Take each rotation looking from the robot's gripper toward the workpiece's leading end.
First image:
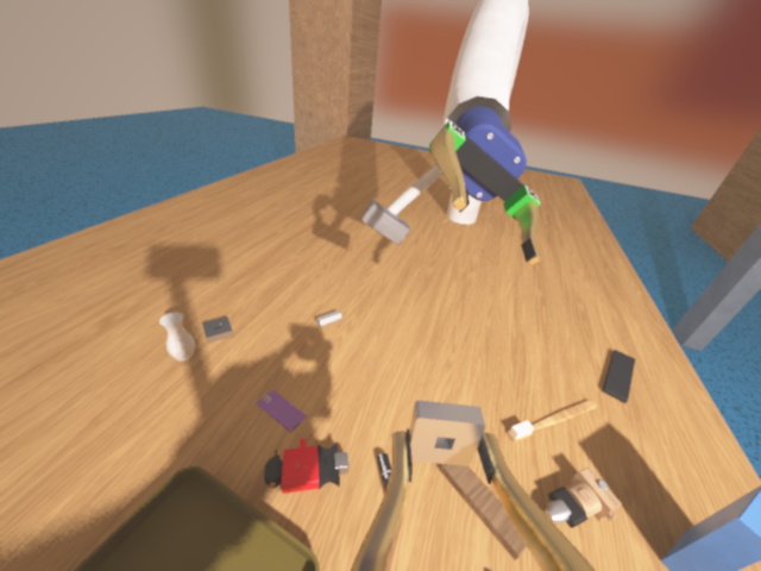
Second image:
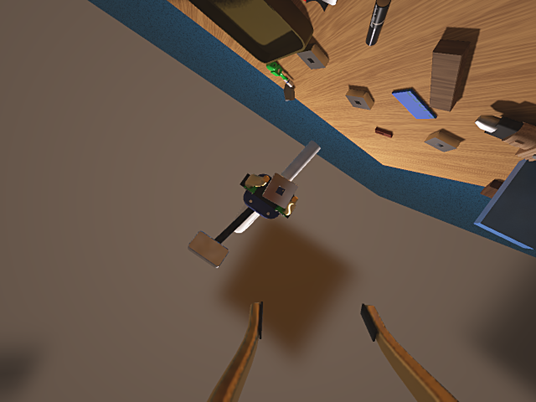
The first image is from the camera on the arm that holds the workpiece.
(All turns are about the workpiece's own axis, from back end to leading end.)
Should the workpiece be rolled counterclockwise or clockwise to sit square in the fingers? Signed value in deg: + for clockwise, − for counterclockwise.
-6
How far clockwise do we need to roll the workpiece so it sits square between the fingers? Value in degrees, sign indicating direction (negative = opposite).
-6
